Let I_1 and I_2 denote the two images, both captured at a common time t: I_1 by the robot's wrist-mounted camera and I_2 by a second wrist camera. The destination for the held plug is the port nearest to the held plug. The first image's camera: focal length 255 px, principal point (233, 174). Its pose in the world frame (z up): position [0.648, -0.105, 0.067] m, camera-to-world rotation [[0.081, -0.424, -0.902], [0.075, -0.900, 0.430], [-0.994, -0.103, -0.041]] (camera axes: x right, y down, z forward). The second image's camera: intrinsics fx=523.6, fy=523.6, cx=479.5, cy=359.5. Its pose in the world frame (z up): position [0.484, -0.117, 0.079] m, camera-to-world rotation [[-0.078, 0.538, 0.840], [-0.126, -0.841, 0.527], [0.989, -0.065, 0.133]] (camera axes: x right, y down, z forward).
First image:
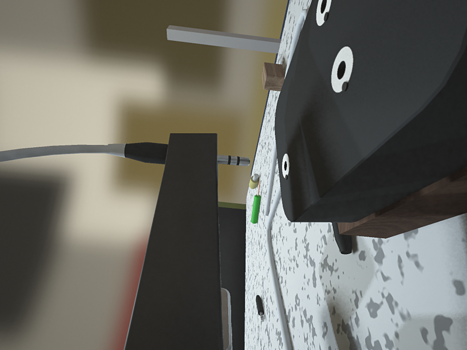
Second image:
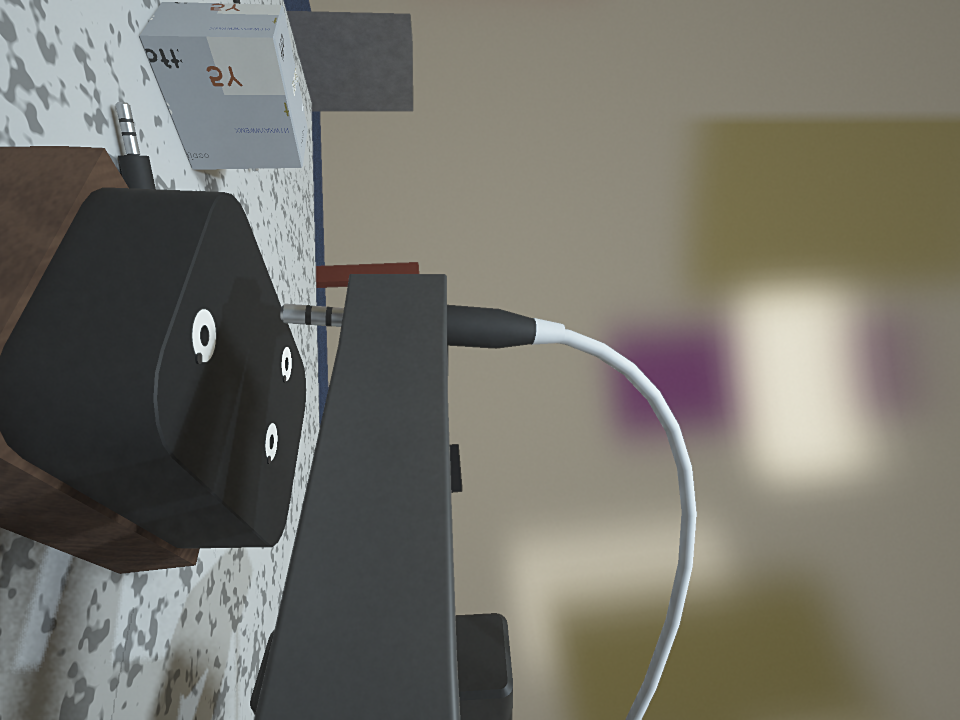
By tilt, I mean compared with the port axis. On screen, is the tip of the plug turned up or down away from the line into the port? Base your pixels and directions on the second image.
up

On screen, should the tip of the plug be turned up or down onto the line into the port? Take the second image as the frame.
down

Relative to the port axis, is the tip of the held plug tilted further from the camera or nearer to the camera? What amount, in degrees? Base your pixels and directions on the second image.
6 deg nearer

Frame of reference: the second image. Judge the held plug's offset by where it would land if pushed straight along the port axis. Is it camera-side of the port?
Yes.

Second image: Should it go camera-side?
No.

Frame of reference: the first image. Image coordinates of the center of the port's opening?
(285, 165)

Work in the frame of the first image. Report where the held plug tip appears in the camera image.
(249, 161)

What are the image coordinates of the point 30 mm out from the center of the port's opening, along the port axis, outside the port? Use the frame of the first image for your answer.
(207, 164)

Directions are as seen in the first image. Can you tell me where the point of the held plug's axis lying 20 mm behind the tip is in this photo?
(198, 157)

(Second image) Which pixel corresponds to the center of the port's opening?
(204, 335)

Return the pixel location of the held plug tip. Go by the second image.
(281, 313)

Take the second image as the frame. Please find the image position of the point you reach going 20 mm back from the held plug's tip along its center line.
(395, 321)

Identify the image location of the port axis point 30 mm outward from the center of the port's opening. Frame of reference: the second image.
(376, 338)

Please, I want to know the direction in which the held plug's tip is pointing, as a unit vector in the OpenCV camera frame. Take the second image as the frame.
[-0.98, -0.06, -0.19]

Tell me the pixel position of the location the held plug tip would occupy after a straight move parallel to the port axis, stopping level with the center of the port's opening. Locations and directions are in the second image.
(202, 311)

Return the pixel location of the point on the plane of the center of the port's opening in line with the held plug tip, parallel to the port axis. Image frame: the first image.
(282, 162)

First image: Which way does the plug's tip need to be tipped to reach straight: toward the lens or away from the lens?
Toward the lens, by 5°.

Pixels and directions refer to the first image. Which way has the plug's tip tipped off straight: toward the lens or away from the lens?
Away from the lens, by 5°.
